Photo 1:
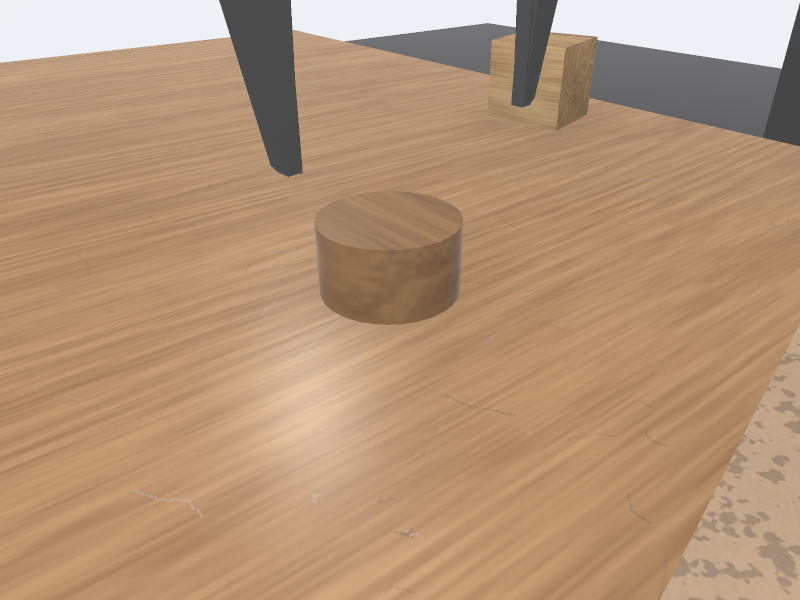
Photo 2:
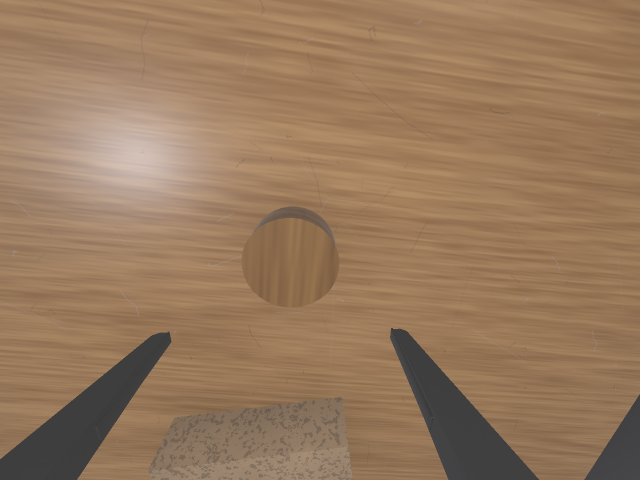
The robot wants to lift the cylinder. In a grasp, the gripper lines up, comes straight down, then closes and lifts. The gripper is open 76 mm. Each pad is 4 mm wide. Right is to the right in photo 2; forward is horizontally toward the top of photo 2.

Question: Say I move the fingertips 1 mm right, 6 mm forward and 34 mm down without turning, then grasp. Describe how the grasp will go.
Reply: It's held firmly, and lifts cleanly.
